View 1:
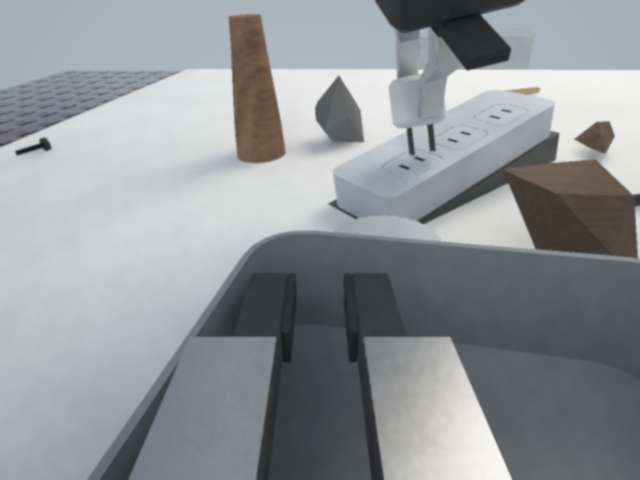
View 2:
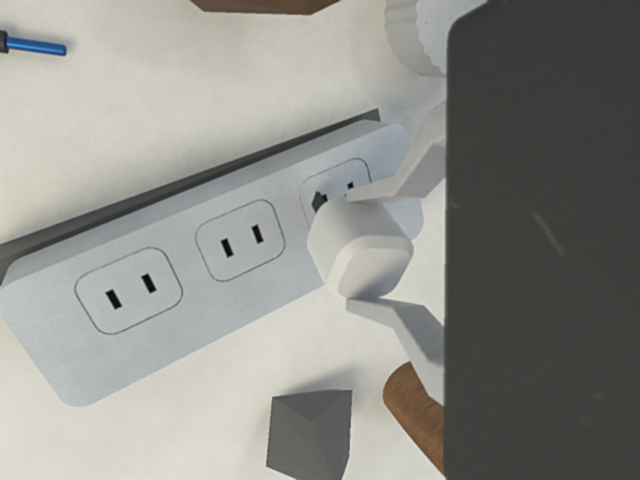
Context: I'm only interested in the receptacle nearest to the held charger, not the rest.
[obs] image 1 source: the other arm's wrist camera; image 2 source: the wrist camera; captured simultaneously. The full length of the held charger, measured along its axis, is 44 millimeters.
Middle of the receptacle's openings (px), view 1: (411, 162)
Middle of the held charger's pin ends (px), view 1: (422, 153)
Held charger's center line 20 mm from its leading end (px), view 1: (418, 118)
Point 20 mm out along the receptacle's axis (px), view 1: (410, 131)
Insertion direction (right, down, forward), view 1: [0.15, 0.80, 0.59]
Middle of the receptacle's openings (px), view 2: (338, 197)
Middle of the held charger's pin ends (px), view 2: (329, 199)
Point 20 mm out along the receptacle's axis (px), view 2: (364, 209)
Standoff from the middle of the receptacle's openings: 4.7 mm
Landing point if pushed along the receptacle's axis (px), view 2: (324, 196)
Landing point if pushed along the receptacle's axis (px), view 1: (422, 160)
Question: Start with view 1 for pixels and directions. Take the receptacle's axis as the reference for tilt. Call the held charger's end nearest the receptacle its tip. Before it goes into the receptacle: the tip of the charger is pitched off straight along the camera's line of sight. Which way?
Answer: Toward the lens
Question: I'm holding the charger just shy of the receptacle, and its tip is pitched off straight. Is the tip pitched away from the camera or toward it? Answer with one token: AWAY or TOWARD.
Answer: TOWARD
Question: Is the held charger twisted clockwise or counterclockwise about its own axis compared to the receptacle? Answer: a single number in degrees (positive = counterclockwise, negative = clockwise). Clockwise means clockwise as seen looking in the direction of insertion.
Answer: -27
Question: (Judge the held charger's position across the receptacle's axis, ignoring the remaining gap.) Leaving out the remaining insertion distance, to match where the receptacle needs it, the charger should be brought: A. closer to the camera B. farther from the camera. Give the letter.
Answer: A
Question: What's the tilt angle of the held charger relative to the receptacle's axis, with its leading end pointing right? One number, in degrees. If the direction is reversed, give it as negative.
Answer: +5
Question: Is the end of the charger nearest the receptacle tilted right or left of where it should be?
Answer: right
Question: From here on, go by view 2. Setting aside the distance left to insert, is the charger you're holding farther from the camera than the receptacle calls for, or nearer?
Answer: Nearer
